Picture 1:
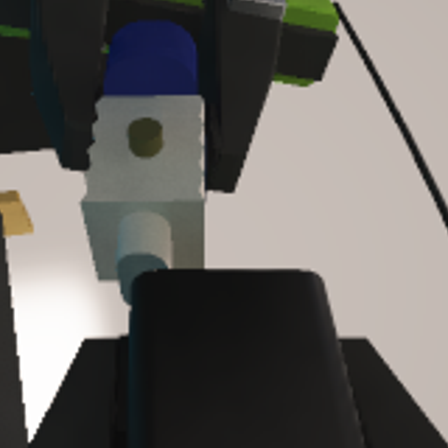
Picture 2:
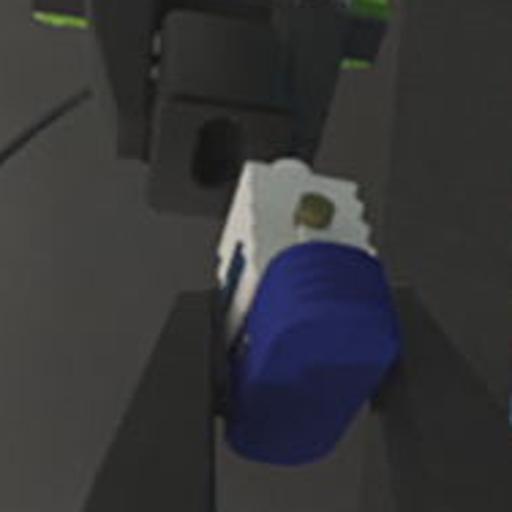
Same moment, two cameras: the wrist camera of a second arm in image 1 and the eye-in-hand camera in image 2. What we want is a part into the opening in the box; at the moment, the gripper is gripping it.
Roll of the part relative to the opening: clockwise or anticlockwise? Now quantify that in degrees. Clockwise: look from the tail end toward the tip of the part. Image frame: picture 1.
clockwise, 3.8°
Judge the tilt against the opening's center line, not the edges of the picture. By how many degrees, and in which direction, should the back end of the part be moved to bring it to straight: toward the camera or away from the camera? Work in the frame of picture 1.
5.5°, away from the camera
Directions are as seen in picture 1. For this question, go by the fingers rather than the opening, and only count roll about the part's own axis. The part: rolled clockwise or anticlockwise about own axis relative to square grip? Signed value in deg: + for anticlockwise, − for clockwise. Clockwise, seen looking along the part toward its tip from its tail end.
-14.0
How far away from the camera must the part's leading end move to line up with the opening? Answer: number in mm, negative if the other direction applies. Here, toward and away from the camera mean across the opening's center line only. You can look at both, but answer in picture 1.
-0.1
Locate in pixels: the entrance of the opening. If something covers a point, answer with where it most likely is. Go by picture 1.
(222, 318)
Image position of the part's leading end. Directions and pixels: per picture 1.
(144, 283)
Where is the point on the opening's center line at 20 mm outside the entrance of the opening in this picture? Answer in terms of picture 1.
(215, 246)
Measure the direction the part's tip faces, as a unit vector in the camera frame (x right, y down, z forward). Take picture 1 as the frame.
[-0.05, 0.81, -0.58]
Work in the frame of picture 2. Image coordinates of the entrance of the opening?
(219, 156)
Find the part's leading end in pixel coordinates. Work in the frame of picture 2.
(281, 193)
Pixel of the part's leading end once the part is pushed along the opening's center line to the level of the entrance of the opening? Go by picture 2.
(278, 167)
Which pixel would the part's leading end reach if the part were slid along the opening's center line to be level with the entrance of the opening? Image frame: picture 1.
(143, 321)
